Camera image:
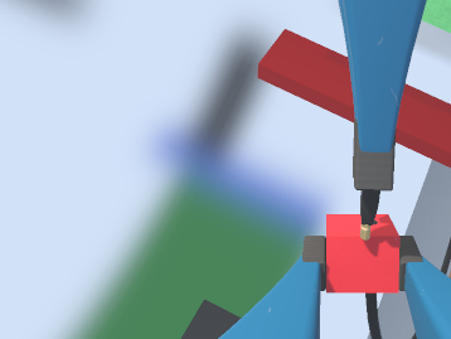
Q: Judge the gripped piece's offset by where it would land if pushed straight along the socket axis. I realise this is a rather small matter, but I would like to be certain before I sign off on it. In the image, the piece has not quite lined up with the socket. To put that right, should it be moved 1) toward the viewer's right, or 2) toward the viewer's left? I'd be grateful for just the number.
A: 1
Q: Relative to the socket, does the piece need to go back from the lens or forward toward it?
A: Back from the lens, 19 mm.
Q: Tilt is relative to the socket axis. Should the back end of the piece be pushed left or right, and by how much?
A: Left, 6.3°
